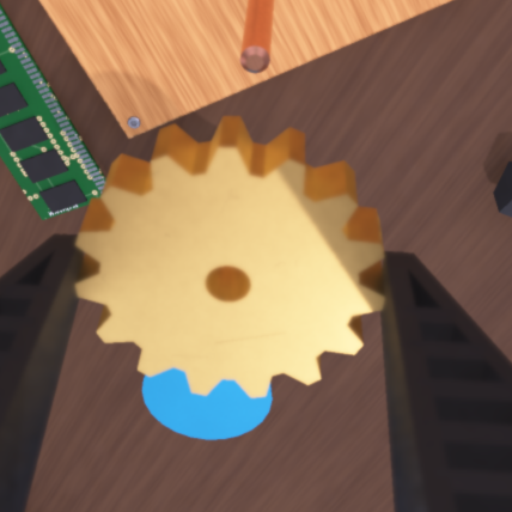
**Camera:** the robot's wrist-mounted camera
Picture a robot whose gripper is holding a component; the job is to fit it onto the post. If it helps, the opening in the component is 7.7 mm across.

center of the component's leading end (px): (232, 247)
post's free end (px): (254, 62)
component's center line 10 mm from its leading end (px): (228, 282)
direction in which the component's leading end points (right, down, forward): [0.08, -0.53, 0.84]
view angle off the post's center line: 26 degrees
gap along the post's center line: 74 mm
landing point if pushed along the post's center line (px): (251, 63)
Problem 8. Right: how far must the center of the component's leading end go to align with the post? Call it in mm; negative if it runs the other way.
1
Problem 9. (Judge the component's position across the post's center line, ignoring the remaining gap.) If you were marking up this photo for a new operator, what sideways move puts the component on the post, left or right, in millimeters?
Right, 1 mm
